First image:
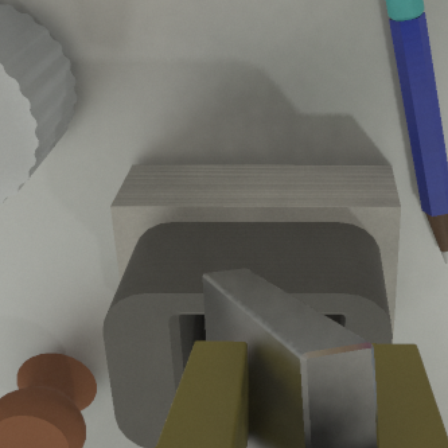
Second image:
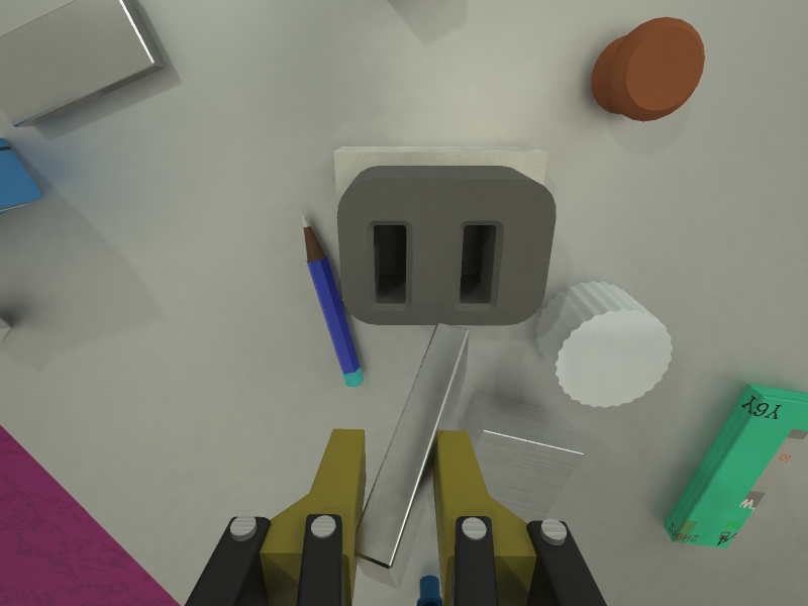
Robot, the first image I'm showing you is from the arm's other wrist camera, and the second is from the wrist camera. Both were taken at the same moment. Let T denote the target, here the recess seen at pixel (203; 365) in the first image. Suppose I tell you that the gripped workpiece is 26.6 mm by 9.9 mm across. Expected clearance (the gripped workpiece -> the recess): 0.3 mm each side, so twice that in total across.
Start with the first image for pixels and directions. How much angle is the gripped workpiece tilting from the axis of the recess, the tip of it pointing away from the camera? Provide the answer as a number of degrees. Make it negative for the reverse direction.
29
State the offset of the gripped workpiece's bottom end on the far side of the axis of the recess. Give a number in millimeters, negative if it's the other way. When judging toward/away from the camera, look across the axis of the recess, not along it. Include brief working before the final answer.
The first image: tip at (228, 334), recess at (203, 365)
The second image: tip at (452, 350), recess at (478, 268)
Let g be the gap along the axis, d the offset away from the first image's camera, and s the offset to the right in the first image
s ≈ 4.4 mm
In the first image it looks -6.9 mm out along the axis: 0.68 g + 0.74 d - 0.01 s = -6.9
In the second image it looks 20.4 mm out along the axis: 0.37 g - 0.73 d - 0.57 s = 20.4
Solving: g = 15.5 mm, d = -23.5 mm
=> -23.5
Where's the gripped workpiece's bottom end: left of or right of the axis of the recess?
right
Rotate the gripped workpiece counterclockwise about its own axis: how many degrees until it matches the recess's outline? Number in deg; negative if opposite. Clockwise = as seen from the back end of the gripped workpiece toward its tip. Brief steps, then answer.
Across its tip, its midline runs from (208, 337) to (249, 331)
Matched to the recess, that would run from (208, 337) to (249, 330)
So it's rolled about 1° clockwise
=> 1
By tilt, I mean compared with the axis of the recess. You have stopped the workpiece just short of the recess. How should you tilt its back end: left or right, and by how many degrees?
Left, 15°
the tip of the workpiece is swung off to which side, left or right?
left
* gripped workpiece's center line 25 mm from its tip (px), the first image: (261, 368)
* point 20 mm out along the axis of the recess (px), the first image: (189, 430)
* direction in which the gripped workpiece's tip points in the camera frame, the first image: [-0.34, 0.03, 0.94]
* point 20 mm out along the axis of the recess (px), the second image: (489, 292)
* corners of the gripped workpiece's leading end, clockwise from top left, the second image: (439, 322), (467, 329), (464, 376), (439, 369)
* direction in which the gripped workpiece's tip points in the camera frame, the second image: [0.34, -0.72, 0.61]
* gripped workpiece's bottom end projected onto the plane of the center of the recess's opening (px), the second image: (448, 328)
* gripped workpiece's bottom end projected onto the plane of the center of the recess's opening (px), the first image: (236, 289)
